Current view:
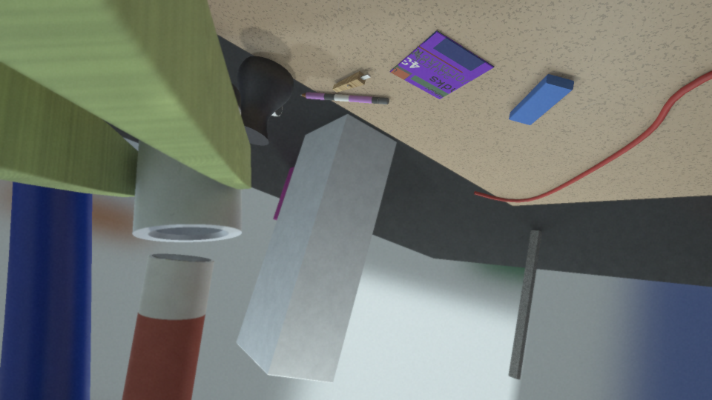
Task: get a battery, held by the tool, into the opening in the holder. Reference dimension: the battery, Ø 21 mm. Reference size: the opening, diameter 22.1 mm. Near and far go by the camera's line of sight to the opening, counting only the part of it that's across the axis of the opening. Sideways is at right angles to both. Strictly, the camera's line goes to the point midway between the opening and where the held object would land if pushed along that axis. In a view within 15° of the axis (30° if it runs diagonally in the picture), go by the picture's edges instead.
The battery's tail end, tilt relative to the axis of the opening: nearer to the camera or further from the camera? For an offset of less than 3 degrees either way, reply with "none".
Further

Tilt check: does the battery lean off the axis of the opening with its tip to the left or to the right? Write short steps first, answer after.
Tip at (182, 257)
30 mm back along its center line: (167, 345)
If it were straight, that would be at (179, 348)
The difference has a component of 12.9 px to the left
At about 3.37 px/mm, that's 12.9 / 3.37 = 3.8 mm
Its tail end leans asin(3.8 / 30) = 7° that way, so its tip points to the right
Answer: Right

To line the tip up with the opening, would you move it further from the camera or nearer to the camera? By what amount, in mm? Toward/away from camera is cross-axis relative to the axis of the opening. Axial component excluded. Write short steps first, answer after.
Tip at (182, 257), opening at (190, 234)
Gap along the axis ≈ 7.4 mm
Pushed straight in, it lands at (183, 236)
Its miss has a component of 2.1 px further from the camera
Scale that way ≈ 0.5 px/mm
Offset = 2.1 / 0.5 = 4.2 mm
Answer: Nearer, 4.2 mm

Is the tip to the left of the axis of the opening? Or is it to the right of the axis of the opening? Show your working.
Tip at (182, 257), opening at (190, 234)
Gap along the axis ≈ 7.4 mm
Pushed straight in, it lands at (183, 236)
Its miss has a component of 6.9 px to the left
Scale that way ≈ 3.15 px/mm
Offset = 6.9 / 3.15 = 2.2 mm
Answer: Left

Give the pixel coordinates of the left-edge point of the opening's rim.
(153, 234)

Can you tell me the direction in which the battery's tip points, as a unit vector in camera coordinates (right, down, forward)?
[0.12, -0.99, 0.10]

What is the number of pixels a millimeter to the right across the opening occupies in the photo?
3.2
